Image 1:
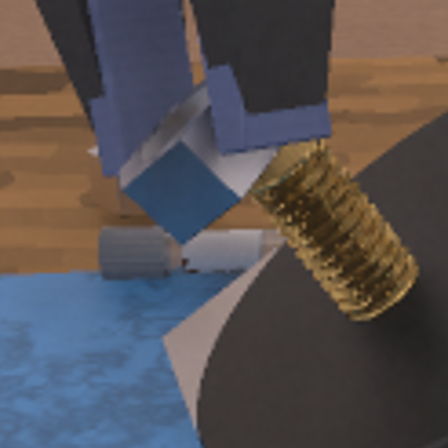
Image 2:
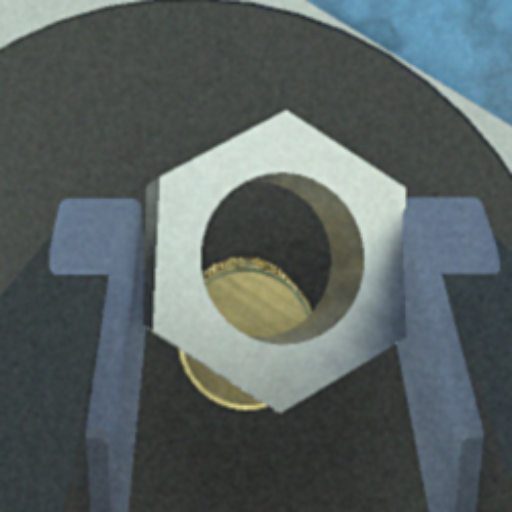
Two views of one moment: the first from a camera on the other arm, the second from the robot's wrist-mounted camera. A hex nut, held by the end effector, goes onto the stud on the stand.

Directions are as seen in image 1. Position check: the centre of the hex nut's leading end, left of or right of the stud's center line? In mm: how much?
left, 8.3 mm
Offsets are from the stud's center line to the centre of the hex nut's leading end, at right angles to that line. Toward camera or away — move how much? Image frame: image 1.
3.4 mm away from the camera.
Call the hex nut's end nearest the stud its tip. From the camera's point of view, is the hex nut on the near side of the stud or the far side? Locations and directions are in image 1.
The near side.
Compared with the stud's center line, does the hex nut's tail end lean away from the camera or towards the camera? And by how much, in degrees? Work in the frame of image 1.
away, 7°
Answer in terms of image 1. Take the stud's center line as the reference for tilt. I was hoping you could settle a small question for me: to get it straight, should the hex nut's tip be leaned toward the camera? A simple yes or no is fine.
No
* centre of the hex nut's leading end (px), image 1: x=233, y=181
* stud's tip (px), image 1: x=279, y=158
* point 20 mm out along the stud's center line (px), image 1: x=206, y=65
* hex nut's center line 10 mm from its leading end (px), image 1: x=190, y=139
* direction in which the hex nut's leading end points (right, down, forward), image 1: [0.70, 0.64, 0.33]
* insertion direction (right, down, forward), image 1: [0.58, 0.68, 0.45]
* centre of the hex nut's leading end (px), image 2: x=257, y=258
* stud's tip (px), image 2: x=246, y=338
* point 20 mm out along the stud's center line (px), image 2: x=249, y=359
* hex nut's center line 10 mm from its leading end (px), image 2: x=276, y=257
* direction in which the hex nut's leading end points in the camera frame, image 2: [-0.16, 0.23, 0.96]
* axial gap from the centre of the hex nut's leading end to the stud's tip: 3.1 mm
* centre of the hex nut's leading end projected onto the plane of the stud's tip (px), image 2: x=257, y=257
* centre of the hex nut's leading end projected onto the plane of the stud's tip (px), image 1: x=244, y=194
